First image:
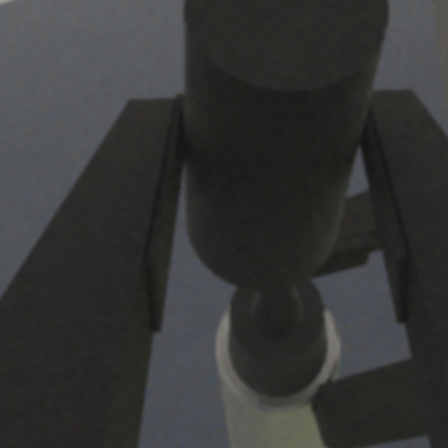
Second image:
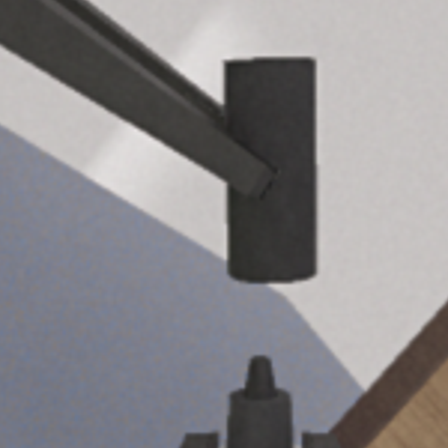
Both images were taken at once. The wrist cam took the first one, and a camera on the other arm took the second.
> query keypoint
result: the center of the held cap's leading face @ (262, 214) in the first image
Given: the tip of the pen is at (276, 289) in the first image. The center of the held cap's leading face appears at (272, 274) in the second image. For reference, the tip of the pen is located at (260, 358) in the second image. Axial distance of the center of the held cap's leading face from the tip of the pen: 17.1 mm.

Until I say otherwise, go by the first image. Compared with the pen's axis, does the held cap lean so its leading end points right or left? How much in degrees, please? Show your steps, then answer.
Leading end at (262, 214)
30 mm back along its center line: (277, 77)
If it were straight, that would be at (255, 77)
The difference has a component of 22.8 px right
At about 10.21 px/mm, that's 22.8 / 10.21 = 2.2 mm
Its tail end leans asin(2.2 / 30) = 4° that way, so its leading end points left
So: left, 4°
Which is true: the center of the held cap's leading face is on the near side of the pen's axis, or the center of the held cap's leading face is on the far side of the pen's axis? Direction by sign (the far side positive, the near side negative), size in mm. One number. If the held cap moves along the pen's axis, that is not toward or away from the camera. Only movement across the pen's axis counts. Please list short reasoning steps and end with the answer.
The first image: leading end at (262, 214), pen at (276, 289)
The second image: leading end at (272, 274), pen at (260, 358)
Let g be the gap along the axis, d the offset away from the first image's camera, and s the offset to the right in the first image
s ≈ -1.4 mm
In the first image it looks 8.3 mm out along the axis: 0.36 g + 0.93 d + 0.01 s = 8.3
In the second image it looks 16.8 mm out along the axis: 0.97 g - 0.06 d - 0.24 s = 16.8
Solving: g = 17.1 mm, d = 2.3 mm
So: 2.3
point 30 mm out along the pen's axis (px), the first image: (272, 180)
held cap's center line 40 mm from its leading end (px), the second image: (269, 73)
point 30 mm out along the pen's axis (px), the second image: (260, 211)
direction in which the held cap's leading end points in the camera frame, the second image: [0.02, 0.98, 0.18]
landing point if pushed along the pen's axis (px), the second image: (272, 357)
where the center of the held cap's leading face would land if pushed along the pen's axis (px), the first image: (264, 272)
